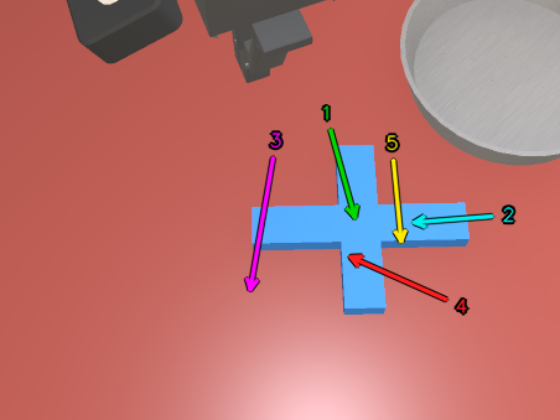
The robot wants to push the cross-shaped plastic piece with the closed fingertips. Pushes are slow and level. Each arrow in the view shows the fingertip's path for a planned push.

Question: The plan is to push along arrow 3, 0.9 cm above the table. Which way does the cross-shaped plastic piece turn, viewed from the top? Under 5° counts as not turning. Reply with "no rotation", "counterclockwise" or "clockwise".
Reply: counterclockwise

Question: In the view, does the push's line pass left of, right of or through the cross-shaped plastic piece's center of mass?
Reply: Left of it

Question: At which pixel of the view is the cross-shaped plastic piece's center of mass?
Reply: (358, 226)

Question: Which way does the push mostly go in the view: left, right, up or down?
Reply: down
